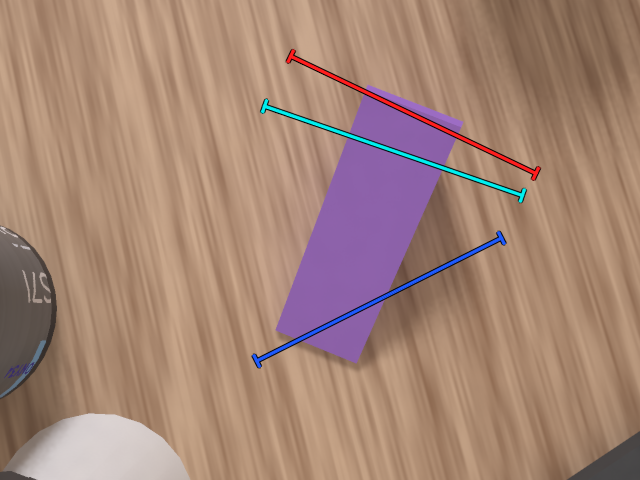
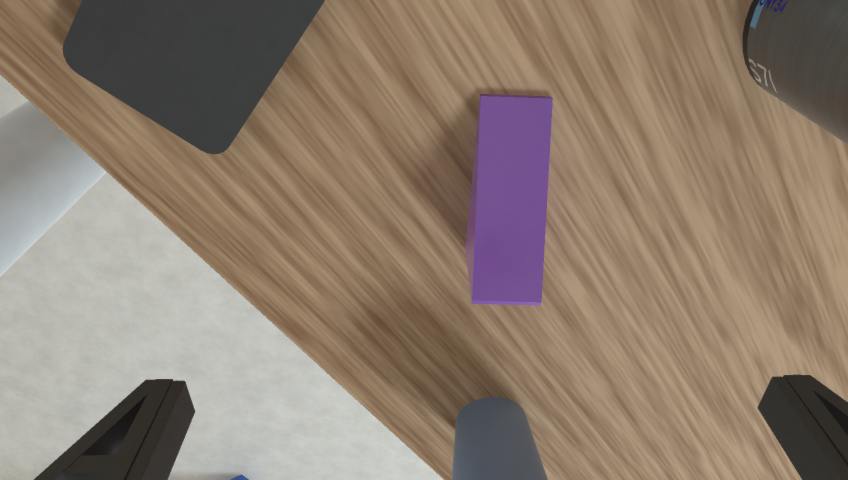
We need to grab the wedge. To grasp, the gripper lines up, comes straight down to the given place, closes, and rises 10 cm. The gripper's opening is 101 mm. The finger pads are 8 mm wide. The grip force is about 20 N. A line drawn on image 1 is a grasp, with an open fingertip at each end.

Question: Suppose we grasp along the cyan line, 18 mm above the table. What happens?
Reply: It's held firmly, and lifts cleanly.
